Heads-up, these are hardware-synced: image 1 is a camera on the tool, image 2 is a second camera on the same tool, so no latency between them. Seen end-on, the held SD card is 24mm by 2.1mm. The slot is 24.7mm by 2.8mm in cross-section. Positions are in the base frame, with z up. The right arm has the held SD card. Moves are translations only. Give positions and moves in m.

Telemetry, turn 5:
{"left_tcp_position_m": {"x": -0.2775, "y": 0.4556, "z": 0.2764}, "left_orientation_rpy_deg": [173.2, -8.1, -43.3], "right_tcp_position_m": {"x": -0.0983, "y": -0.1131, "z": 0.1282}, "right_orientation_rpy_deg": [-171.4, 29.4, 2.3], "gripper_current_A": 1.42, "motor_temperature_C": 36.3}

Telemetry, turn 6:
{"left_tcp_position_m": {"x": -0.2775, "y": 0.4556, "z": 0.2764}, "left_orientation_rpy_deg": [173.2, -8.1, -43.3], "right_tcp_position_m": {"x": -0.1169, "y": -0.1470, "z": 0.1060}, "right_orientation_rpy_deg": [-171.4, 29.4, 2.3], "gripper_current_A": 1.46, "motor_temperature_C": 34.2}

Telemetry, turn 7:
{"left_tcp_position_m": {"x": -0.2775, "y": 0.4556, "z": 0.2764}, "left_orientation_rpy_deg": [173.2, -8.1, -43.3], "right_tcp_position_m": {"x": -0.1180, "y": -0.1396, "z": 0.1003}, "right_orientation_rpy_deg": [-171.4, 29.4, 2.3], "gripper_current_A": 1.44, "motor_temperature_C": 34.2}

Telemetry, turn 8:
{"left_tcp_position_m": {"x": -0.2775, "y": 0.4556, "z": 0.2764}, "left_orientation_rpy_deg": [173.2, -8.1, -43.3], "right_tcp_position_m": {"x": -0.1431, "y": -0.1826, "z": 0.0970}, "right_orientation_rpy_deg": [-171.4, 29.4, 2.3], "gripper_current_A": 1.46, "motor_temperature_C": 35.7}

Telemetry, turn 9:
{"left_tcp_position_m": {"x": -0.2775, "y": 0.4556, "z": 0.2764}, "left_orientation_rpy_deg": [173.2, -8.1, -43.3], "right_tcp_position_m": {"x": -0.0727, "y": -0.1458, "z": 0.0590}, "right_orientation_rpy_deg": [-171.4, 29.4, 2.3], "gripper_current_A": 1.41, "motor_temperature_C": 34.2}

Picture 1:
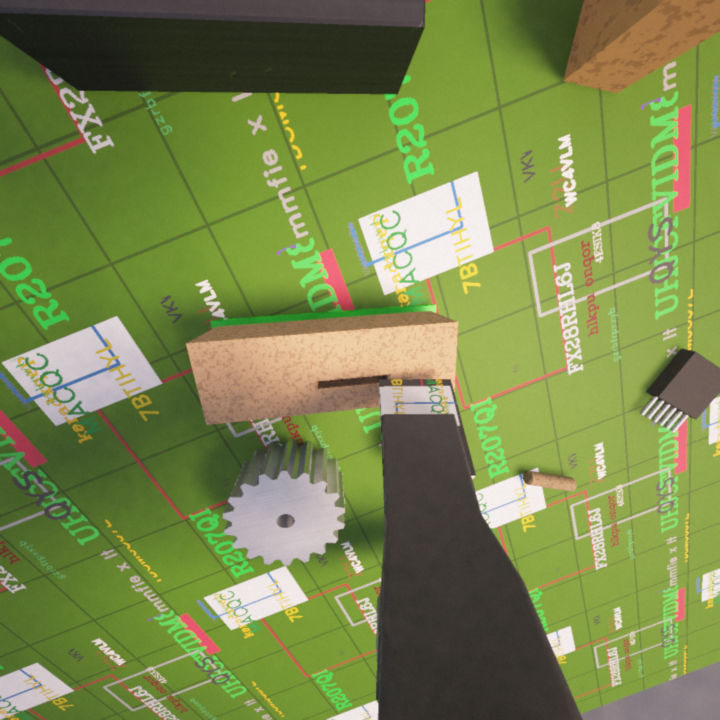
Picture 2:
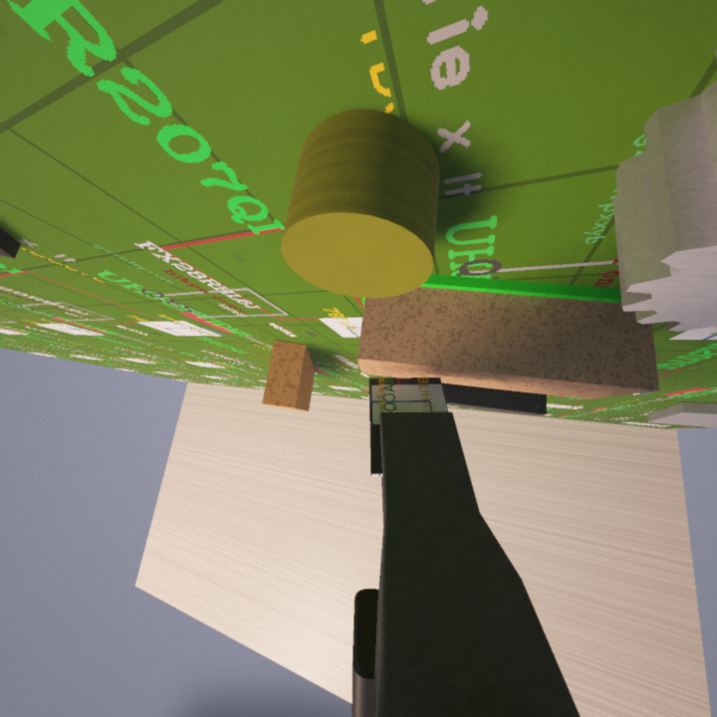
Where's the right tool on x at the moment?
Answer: -0.0727 m
